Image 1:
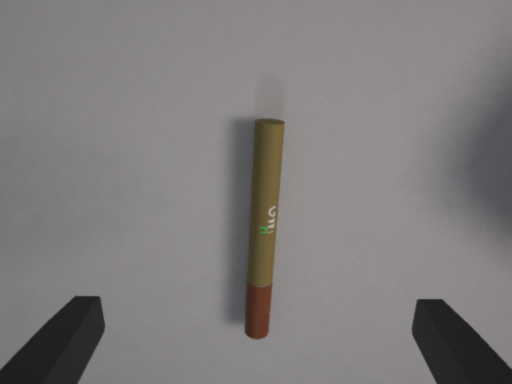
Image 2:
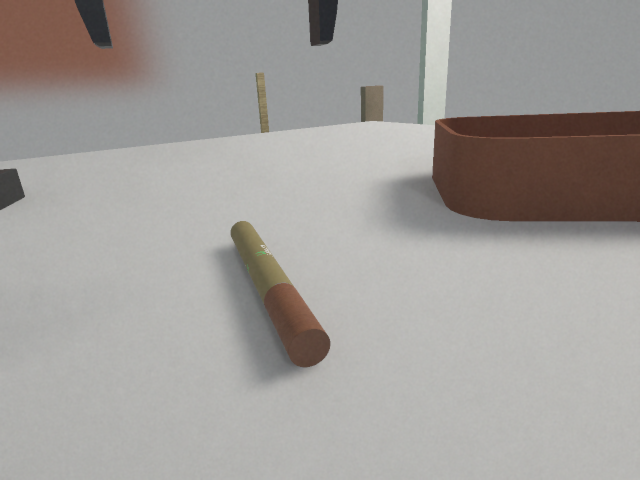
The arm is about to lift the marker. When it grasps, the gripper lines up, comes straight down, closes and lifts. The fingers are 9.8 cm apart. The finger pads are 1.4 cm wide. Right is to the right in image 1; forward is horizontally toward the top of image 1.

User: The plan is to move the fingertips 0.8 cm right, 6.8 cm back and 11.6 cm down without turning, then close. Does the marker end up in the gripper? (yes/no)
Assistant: yes

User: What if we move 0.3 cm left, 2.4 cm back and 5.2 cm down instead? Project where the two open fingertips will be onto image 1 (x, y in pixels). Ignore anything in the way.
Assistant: [144, 281] and [358, 283]

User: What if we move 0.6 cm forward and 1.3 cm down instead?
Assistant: [114, 271] and [402, 274]

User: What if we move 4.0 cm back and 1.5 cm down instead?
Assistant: [131, 370] and [385, 373]

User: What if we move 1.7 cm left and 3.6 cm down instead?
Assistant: [92, 252] and [337, 254]

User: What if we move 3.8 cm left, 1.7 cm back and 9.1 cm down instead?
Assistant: [97, 228] and [278, 230]

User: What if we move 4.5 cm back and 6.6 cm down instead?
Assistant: [162, 298] and [354, 300]

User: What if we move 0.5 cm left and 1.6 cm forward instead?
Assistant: [77, 267] and [403, 270]
